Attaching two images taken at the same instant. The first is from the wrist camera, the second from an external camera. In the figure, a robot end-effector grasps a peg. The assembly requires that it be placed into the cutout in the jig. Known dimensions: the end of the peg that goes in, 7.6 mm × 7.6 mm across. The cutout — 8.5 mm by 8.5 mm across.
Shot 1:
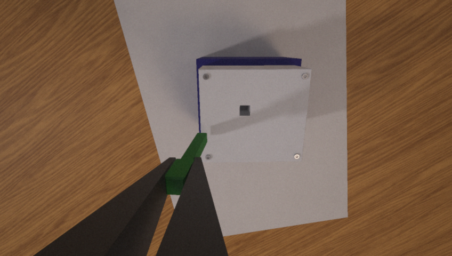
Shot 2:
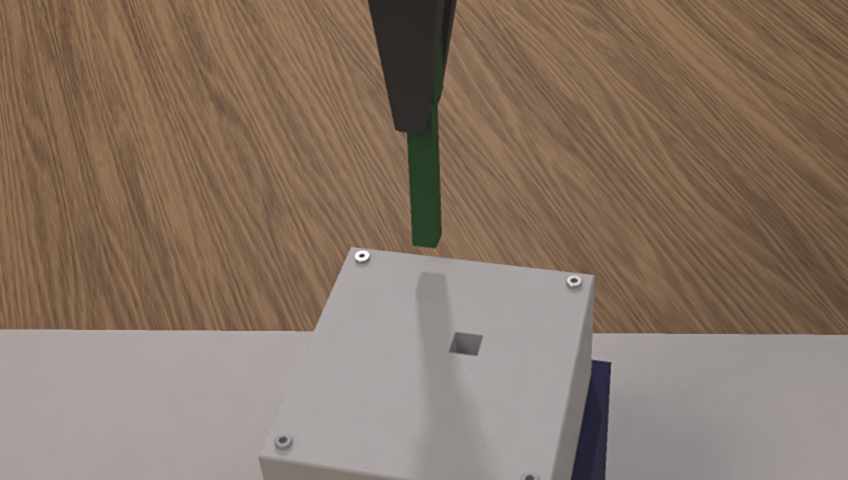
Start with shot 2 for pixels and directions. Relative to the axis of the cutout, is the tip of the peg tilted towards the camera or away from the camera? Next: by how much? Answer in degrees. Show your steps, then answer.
If it were straight, the peg would be seen about 49° from end-on
It's seen about 56° from end-on
Its back end leans 56 - 49 = 7° away from the camera, so its tip points towards the camera
Answer: Towards, 7°

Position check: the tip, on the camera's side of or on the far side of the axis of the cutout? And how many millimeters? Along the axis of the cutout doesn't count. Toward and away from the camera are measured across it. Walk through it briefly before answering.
Shot 2: tip at (427, 241), cutout at (466, 343)
Shot 1: tip at (202, 137), cutout at (244, 110)
Let g be the gap along the axis, d the offset away from shot 2's camera, and s the offset to the right in shot 2
s ≈ -9.3 mm
In shot 2 it looks 32.4 mm out along the axis: 0.7 g + 0.72 d + 0.01 s = 32.4
In shot 1 it looks -39.0 mm across the axis (right is positive): -0.99 d + 0.11 s = -39.0
Solving: g = 7.0 mm, d = 38.4 mm
Answer: Far side, 38.4 mm

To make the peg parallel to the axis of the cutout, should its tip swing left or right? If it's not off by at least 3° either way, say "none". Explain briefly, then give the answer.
Tip at (427, 241)
30 mm back along its center line: (423, 157)
If it were straight, that would be at (420, 164)
The difference has a component of 3.7 px right
At about 3.38 px/mm, that's 3.7 / 3.38 = 1.1 mm
Its back end leans asin(1.1 / 30) = 2° that way, so its tip points left
Answer: none
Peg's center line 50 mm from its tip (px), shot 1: (186, 166)
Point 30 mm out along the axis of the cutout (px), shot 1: (249, 121)
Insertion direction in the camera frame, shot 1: [-0.02, -0.31, 0.95]
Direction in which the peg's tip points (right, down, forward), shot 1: [0.10, -0.31, 0.95]
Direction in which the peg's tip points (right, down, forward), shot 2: [0.04, 0.83, 0.56]
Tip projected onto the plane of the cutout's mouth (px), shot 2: (428, 259)
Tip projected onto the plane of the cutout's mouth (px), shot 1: (203, 133)

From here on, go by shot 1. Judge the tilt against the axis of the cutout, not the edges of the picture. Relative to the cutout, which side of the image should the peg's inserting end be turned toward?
Left
